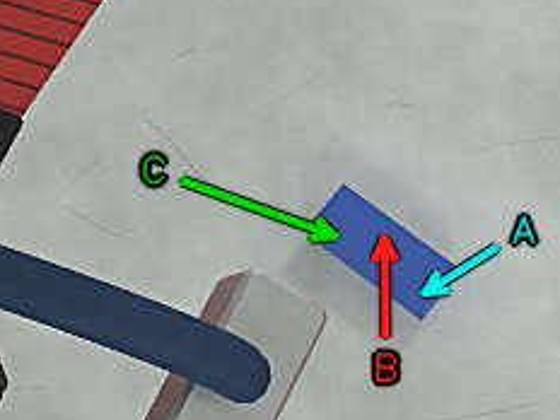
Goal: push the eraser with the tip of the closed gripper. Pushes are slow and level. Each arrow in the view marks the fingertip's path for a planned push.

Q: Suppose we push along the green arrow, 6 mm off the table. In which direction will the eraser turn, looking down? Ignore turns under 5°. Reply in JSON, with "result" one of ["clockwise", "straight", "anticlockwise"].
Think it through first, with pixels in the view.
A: The push goes from (183, 181) to (334, 235).
In the view, it goes mostly right.
The center of mass is at (382, 251).
The push's line passes through the center of mass.
Pushing right, through the center of mass, slides it with almost no turn.
Answer: {"result": "straight"}
